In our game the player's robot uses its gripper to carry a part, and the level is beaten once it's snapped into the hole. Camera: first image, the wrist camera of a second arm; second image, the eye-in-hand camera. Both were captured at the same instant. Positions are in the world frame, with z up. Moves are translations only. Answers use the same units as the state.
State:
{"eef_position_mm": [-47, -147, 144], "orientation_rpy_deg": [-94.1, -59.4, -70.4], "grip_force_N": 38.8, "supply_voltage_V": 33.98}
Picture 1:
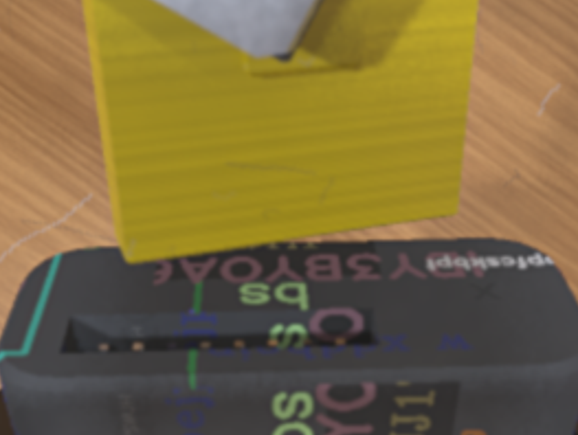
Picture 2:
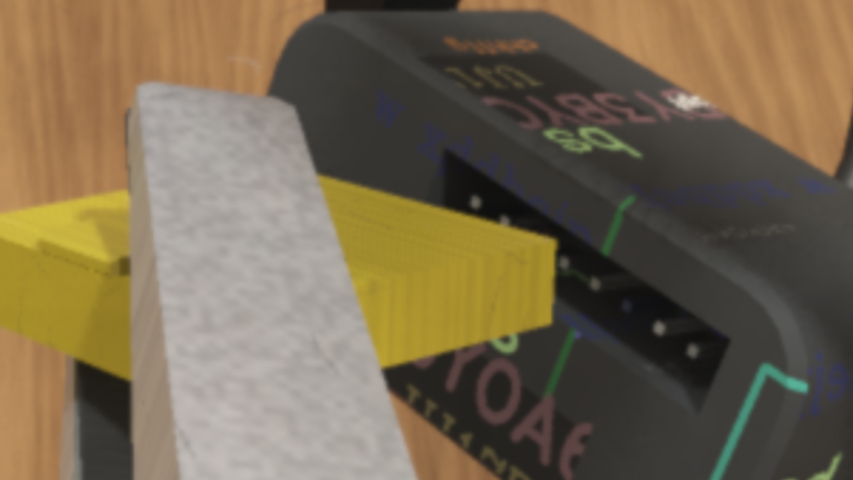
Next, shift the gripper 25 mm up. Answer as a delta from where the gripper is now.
[0, 0, 25]

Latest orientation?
[-94.1, -59.4, -70.4]
